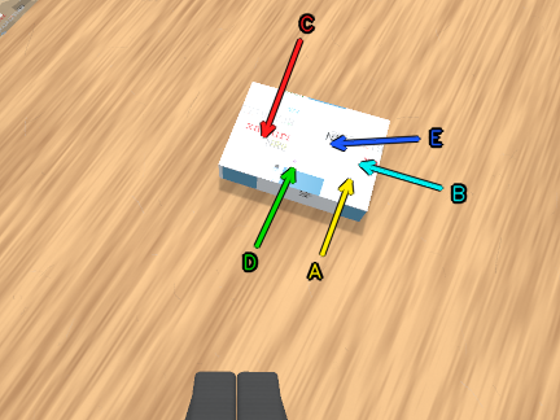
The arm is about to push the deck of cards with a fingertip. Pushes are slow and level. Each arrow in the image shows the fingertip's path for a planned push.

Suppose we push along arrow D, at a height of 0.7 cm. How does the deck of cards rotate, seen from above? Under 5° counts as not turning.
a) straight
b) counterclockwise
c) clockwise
a
